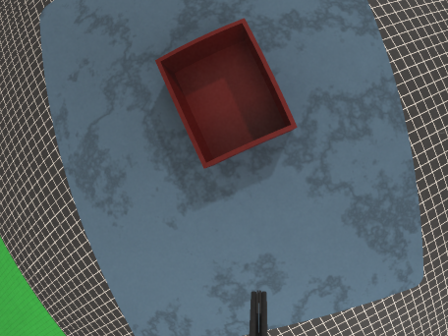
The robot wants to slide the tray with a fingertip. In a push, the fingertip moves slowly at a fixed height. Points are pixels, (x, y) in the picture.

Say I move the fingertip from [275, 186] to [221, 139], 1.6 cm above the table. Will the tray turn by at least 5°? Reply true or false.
true
